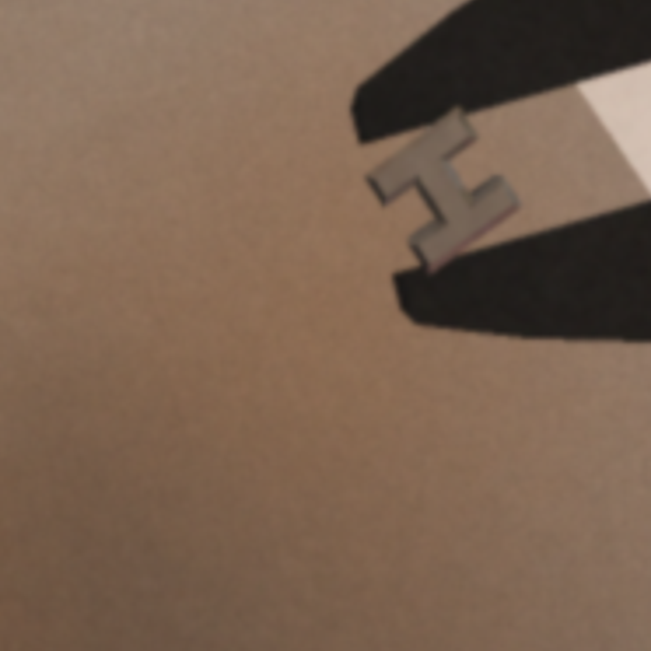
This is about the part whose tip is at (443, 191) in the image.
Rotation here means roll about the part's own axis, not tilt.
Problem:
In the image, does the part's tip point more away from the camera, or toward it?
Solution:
toward
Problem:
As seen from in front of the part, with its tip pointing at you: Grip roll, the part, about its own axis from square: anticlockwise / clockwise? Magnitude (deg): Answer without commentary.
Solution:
20° anticlockwise
